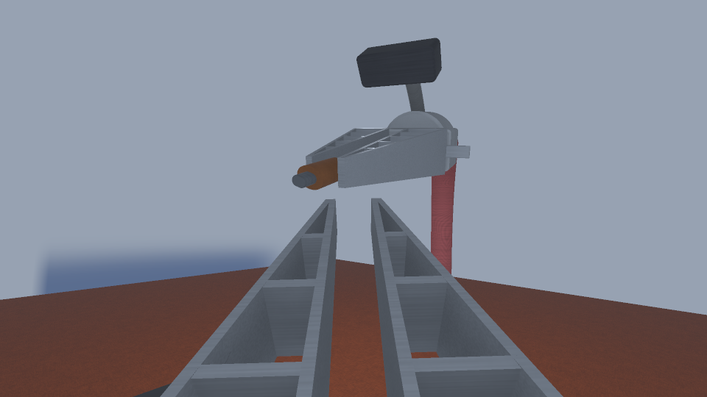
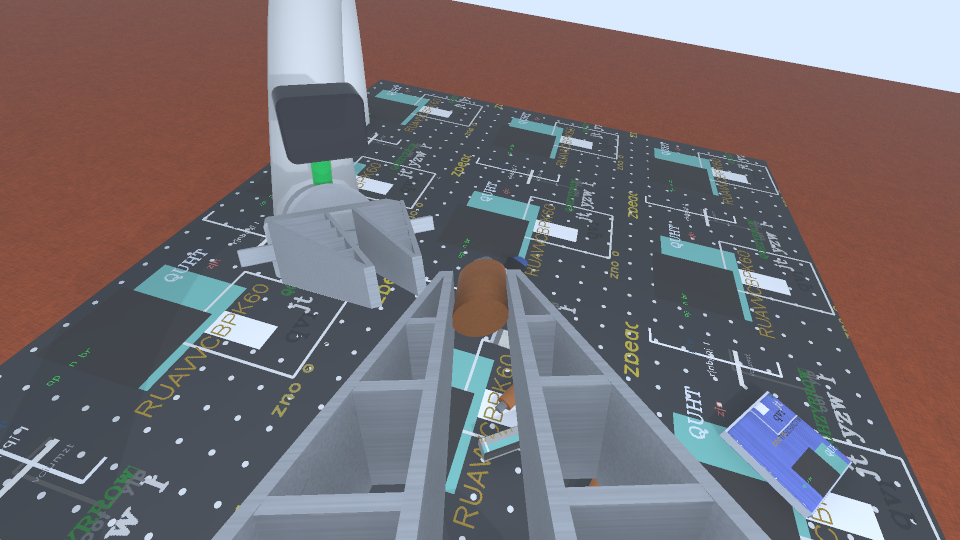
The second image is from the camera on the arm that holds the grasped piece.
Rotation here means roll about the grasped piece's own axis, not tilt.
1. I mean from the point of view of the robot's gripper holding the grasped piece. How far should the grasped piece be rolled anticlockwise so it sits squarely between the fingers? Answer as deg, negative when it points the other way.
-18
